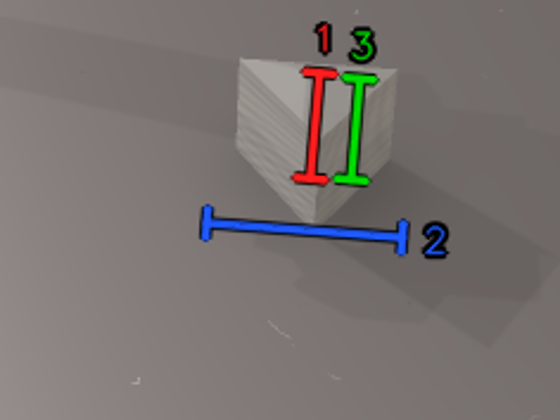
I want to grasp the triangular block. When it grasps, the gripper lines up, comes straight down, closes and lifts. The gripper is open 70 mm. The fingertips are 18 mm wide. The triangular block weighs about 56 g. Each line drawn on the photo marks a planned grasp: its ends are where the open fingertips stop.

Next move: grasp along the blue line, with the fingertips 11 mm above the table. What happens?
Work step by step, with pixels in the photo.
Open fingertips: (206, 223) and (402, 237)
Way in: clear.
Between the pads: nothing. They close 4 mm to the side of it.
Answer: The fingers miss it, and close on air.
